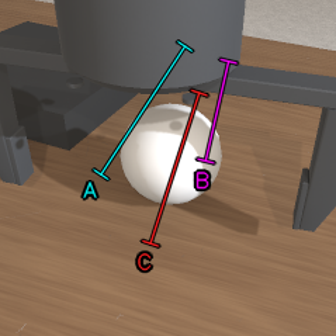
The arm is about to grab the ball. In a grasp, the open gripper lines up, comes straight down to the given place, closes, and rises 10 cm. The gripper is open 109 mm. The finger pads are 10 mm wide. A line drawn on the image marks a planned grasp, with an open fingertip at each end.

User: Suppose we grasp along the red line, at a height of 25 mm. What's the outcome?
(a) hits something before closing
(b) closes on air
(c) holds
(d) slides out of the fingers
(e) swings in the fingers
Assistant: c
